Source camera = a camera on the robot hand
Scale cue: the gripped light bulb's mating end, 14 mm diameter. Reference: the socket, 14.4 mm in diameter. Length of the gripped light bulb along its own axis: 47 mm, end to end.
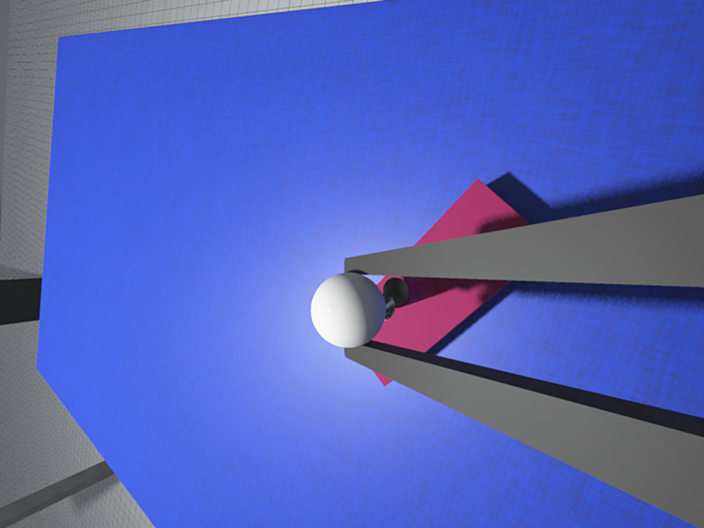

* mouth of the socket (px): [395, 291]
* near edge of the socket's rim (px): [407, 287]
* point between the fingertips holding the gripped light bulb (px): [350, 306]
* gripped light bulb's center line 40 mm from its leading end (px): [337, 310]
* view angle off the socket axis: 25.9°
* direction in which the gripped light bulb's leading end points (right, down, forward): [0.53, 0.07, 0.84]
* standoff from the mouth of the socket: 9.1 mm
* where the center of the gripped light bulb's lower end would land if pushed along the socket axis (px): [391, 304]
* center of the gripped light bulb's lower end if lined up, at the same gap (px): [387, 292]
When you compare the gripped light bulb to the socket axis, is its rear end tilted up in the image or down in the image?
up
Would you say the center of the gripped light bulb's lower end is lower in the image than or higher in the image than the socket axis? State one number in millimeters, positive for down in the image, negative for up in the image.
6.0
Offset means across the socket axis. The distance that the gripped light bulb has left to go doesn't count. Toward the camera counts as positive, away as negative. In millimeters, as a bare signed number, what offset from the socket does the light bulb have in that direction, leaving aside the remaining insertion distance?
-4.3
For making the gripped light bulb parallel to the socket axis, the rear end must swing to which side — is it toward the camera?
no
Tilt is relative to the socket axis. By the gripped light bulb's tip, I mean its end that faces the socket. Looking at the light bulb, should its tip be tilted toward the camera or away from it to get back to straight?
toward
